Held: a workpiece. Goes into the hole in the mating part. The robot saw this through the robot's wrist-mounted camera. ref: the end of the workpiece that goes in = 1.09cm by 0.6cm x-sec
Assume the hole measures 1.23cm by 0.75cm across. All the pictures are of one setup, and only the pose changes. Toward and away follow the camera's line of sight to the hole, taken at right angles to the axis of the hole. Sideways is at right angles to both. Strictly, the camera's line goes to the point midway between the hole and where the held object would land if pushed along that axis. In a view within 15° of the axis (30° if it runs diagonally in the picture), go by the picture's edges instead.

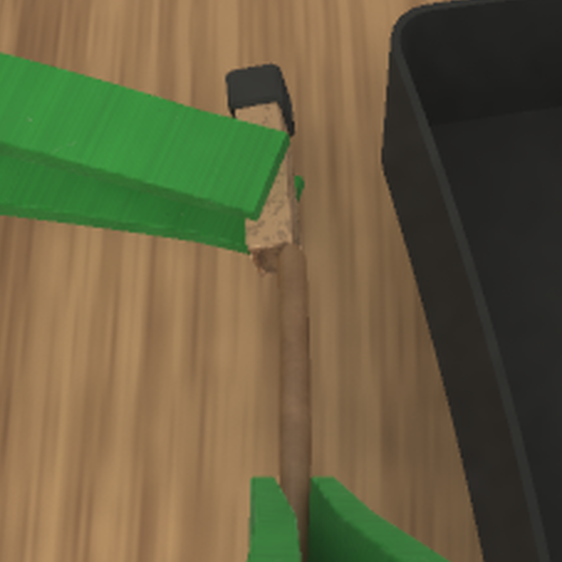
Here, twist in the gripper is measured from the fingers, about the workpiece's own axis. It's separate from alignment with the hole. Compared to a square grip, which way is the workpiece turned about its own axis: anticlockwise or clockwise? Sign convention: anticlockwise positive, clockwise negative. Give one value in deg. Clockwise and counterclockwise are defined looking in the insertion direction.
9
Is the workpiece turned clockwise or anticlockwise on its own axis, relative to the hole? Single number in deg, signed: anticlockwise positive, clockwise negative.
-9
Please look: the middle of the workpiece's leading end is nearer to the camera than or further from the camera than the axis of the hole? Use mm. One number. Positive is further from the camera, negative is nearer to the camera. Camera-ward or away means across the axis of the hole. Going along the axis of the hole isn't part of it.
-4.4

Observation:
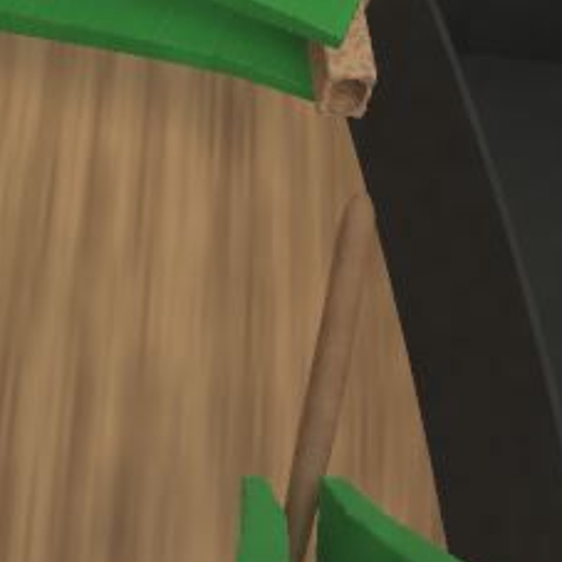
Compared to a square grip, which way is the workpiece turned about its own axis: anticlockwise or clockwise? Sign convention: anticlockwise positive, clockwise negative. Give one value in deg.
0
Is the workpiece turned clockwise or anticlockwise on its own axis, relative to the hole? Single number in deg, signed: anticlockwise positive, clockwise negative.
-1
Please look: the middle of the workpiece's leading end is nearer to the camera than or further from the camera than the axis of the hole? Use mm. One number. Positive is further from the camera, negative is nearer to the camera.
2.3

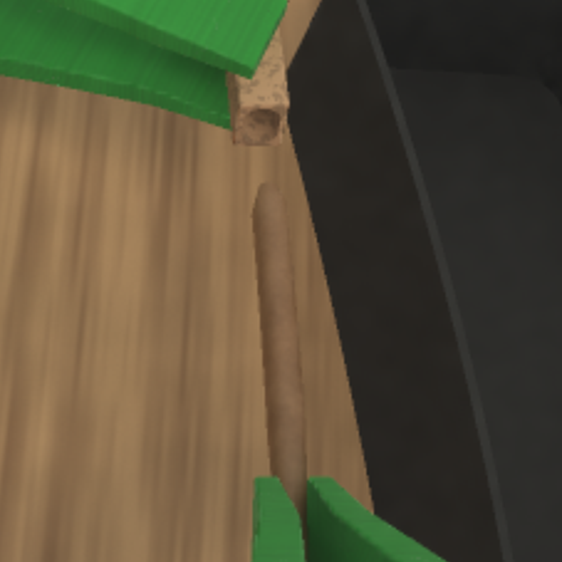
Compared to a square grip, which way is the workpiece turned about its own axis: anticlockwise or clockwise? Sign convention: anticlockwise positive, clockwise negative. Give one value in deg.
0
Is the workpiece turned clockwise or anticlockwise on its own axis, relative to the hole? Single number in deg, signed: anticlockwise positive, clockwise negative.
0
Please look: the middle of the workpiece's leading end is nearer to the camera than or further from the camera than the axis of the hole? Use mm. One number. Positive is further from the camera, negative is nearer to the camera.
0.0

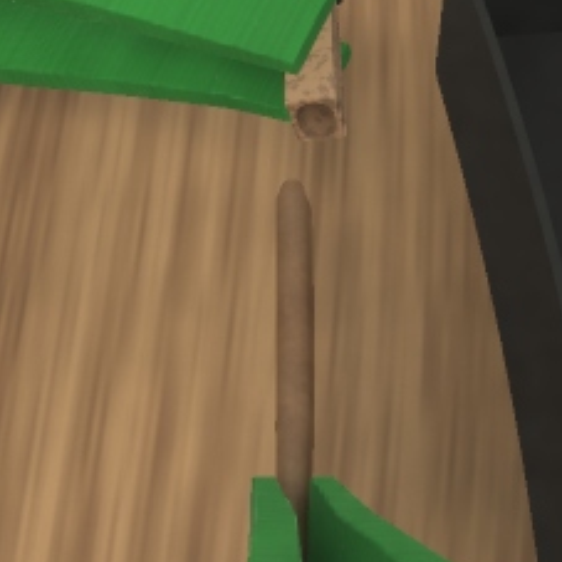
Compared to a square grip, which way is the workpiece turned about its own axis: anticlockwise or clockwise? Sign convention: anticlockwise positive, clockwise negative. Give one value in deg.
20
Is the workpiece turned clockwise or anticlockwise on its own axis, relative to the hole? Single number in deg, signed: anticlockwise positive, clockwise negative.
0
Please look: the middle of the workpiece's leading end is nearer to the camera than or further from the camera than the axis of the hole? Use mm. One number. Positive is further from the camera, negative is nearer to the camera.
1.7

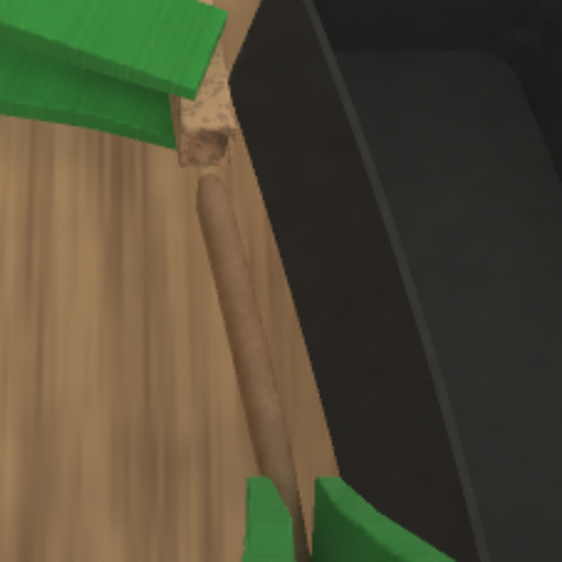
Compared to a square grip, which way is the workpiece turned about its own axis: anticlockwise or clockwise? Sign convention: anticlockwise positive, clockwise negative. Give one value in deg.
2
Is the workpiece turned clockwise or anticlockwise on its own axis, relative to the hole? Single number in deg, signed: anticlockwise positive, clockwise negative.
3
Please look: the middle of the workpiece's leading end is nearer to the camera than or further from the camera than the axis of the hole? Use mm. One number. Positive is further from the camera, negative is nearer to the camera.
-1.7

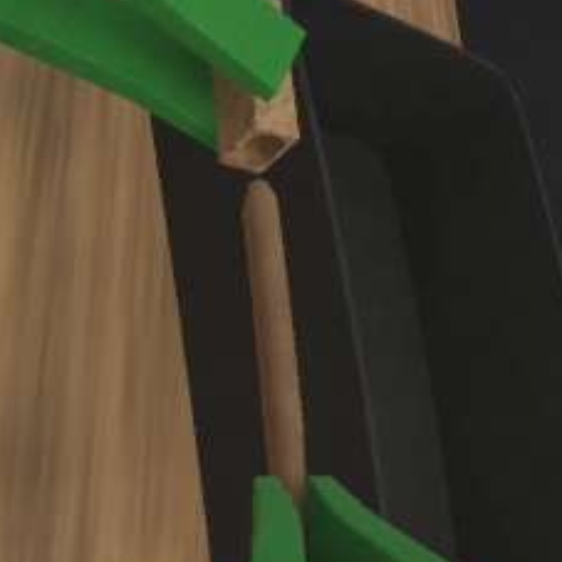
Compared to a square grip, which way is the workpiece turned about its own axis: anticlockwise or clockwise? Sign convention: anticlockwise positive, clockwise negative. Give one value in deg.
1
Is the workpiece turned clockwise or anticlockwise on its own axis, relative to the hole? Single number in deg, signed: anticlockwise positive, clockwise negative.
26
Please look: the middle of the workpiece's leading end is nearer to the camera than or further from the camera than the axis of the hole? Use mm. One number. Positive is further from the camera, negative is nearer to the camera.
1.2

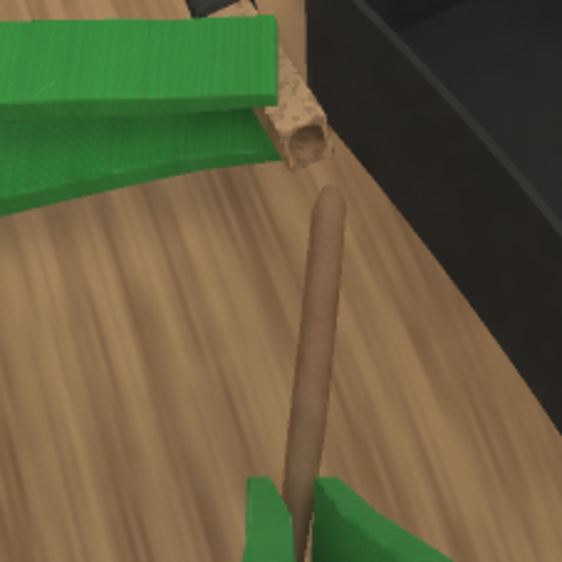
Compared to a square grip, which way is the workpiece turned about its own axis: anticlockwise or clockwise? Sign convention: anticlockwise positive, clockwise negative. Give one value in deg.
1
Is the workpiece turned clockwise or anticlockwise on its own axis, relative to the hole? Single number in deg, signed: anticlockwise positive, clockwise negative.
-17
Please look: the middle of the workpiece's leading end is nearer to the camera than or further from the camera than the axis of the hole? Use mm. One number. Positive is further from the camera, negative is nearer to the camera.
1.4

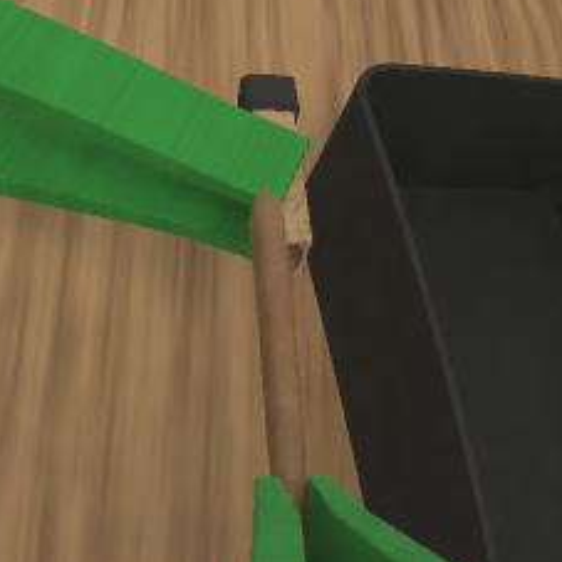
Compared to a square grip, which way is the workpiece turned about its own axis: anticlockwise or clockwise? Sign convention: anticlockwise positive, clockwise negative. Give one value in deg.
0
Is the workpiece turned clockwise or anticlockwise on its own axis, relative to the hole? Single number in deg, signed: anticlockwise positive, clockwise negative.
0
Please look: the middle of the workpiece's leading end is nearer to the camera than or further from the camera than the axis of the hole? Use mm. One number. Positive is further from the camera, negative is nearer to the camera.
-23.4
